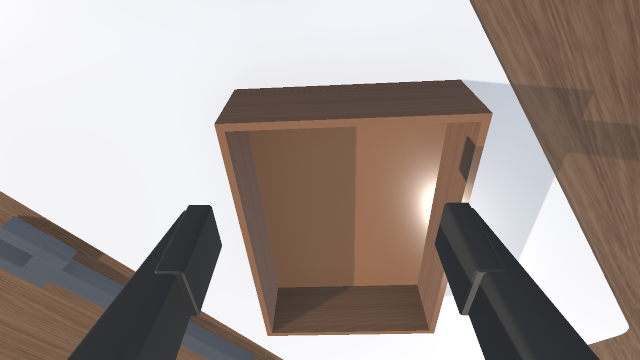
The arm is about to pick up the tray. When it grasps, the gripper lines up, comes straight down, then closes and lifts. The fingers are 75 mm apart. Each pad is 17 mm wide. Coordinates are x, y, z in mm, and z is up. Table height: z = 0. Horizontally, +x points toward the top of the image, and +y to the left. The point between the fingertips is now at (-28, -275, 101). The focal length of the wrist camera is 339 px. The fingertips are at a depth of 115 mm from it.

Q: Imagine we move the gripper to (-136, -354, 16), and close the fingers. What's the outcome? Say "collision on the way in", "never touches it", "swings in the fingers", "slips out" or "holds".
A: holds

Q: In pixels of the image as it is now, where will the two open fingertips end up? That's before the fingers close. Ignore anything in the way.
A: (381, 254) and (485, 254)

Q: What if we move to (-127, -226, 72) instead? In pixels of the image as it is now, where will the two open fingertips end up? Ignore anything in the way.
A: (177, 315) and (305, 315)

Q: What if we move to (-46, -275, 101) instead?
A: (226, 261) and (429, 260)

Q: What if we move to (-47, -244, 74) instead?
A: (172, 213) and (342, 212)

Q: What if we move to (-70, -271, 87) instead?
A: (232, 271) and (400, 271)

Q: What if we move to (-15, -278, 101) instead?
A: (220, 195) and (457, 193)

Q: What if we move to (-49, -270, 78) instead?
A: (227, 222) and (401, 221)
